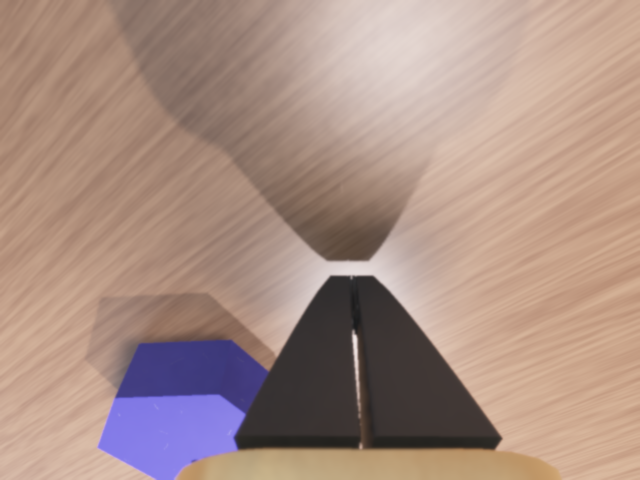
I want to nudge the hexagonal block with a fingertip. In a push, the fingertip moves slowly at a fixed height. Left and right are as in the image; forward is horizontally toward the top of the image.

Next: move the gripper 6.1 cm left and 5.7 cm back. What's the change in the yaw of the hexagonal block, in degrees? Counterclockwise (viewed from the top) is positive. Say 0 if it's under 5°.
17

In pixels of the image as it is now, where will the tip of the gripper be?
(211, 376)

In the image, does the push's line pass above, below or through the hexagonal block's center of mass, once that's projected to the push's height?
Above it
